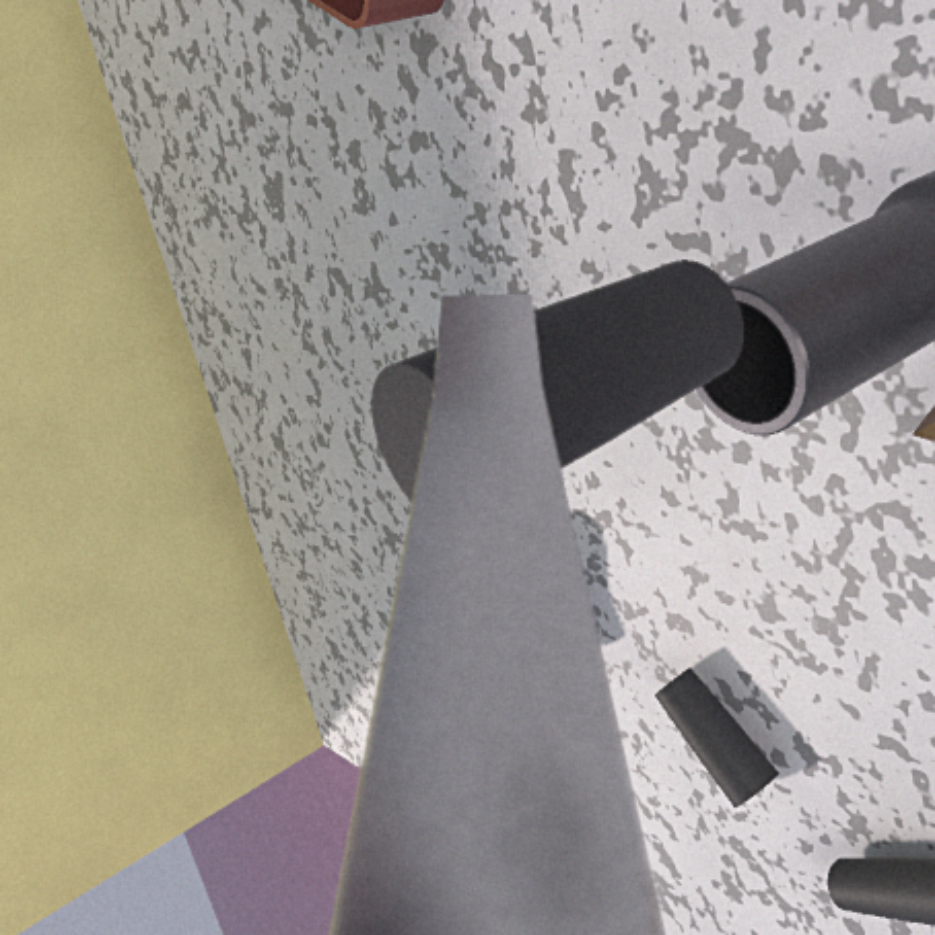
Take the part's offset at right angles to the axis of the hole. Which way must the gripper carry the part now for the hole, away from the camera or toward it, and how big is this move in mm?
Away from the camera, 6.0 mm.

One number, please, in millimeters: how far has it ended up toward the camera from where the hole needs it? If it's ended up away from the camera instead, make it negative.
+6.0 mm

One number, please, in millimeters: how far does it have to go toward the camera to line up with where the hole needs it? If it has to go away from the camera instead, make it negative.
-6.0 mm

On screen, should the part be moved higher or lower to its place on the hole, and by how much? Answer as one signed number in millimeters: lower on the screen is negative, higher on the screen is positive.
-7.8 mm

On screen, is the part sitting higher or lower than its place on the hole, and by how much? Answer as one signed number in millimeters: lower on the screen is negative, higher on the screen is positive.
+7.8 mm
